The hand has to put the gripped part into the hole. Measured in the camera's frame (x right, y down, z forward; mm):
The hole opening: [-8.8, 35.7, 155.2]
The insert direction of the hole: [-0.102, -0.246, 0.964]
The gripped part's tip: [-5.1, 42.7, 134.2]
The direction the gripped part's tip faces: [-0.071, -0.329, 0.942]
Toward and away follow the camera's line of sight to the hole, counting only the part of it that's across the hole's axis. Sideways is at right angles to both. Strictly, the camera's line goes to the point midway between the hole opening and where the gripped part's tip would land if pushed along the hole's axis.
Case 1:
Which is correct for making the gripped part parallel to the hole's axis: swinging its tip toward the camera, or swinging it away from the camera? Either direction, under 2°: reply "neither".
away
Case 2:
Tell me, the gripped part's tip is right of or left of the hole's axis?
right
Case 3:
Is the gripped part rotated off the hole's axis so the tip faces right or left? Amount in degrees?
right, 2°
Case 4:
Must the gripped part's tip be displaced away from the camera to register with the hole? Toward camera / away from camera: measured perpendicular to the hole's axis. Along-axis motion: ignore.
no
